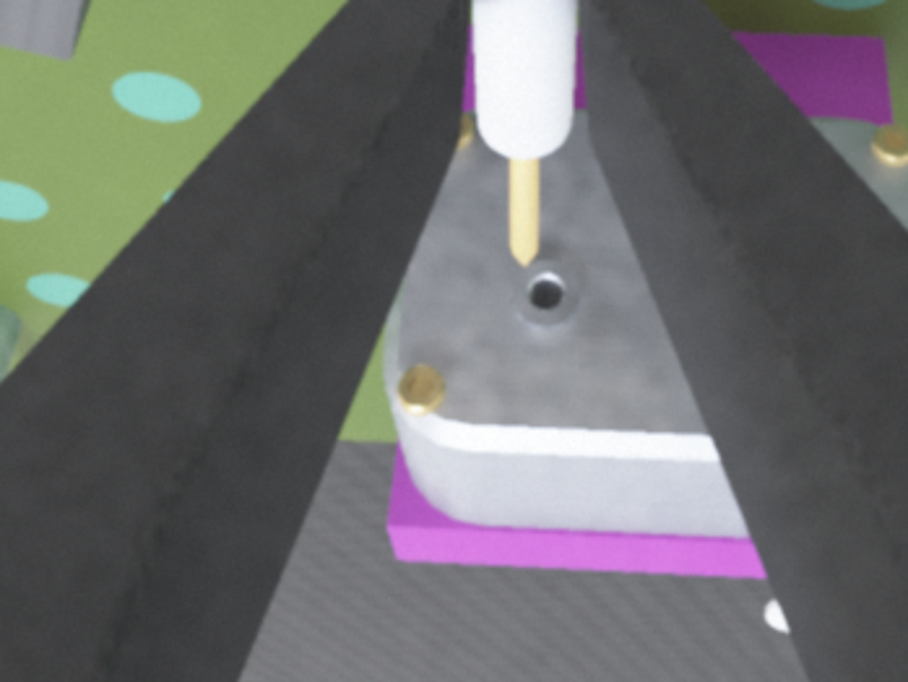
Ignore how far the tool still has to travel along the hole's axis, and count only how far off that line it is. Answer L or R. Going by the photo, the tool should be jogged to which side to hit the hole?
R
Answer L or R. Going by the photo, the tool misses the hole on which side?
L
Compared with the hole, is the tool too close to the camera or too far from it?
Too close
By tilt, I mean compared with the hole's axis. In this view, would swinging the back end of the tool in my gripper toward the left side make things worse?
No
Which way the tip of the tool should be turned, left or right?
It should be turned to the right.
